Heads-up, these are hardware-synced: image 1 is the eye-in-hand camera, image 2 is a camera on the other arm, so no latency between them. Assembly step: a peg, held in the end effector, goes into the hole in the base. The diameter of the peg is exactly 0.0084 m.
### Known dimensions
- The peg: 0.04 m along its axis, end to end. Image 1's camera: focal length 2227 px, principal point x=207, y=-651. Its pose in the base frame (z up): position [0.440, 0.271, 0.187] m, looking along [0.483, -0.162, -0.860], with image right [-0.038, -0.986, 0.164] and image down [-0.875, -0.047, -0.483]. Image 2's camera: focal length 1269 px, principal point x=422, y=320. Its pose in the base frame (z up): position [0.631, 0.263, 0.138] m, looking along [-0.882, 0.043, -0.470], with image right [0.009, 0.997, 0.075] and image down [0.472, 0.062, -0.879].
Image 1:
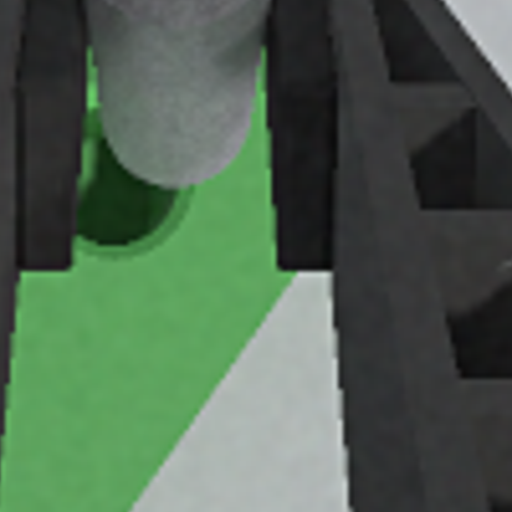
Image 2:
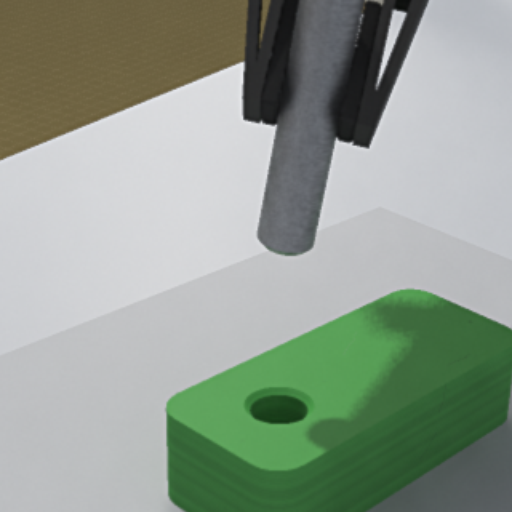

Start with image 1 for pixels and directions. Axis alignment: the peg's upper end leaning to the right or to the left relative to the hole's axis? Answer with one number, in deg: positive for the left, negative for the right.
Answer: 9
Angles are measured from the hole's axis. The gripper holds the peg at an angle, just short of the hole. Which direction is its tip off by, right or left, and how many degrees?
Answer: Right, 9 degrees
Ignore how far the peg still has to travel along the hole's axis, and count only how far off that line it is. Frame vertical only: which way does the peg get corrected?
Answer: Toward the top
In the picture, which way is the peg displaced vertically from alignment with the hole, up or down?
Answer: Down
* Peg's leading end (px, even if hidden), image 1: x=176, y=110
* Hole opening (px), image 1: x=114, y=172
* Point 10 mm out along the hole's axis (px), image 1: x=135, y=145
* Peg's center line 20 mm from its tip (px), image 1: x=176, y=28
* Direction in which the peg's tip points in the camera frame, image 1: [-0.01, 0.49, 0.87]
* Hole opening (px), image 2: x=279, y=405
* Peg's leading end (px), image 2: x=284, y=245
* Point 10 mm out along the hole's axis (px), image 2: x=280, y=349
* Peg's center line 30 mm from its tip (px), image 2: x=322, y=48
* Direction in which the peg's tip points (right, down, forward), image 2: [-0.22, 0.85, 0.47]
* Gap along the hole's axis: 27 mm
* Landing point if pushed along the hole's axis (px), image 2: x=279, y=401
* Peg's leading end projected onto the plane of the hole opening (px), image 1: x=114, y=187
